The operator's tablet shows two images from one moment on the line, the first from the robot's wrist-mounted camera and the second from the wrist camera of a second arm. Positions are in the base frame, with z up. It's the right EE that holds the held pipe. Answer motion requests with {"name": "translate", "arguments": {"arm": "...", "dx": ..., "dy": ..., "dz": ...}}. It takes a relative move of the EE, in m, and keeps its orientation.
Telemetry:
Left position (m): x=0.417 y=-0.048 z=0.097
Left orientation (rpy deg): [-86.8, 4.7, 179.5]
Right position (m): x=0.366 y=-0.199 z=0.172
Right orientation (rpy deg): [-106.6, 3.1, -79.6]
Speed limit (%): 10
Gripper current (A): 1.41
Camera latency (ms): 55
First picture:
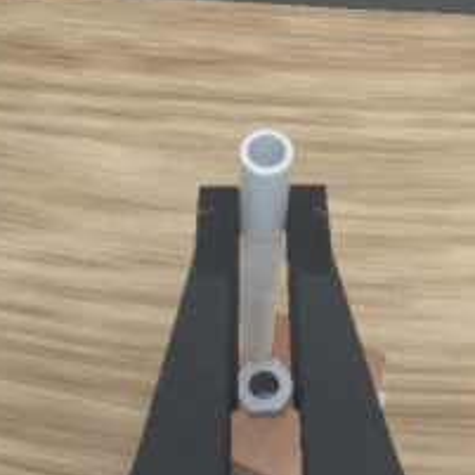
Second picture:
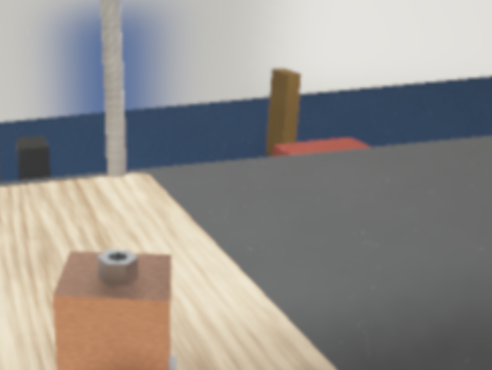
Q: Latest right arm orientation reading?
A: [-106.6, 3.1, -79.6]
